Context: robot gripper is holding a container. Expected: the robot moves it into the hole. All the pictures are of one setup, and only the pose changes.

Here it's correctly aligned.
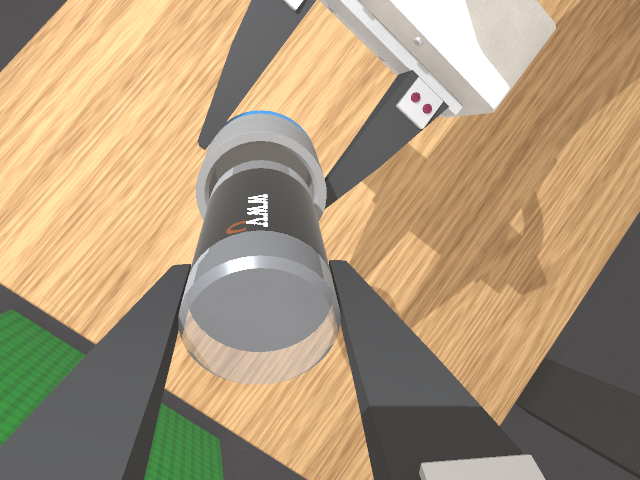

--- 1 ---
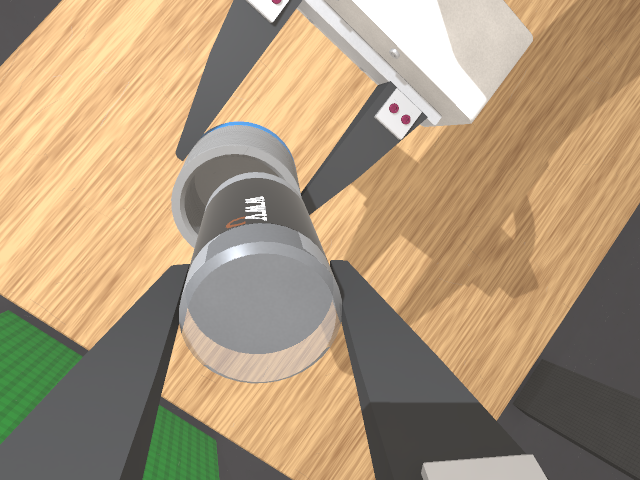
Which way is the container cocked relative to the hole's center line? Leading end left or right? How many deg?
2 degrees left
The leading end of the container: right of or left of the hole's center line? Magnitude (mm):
7.5 mm right
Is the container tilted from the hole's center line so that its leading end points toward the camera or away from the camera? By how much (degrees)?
6 degrees away
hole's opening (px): x=237, y=208
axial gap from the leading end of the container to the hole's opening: 11.6 mm
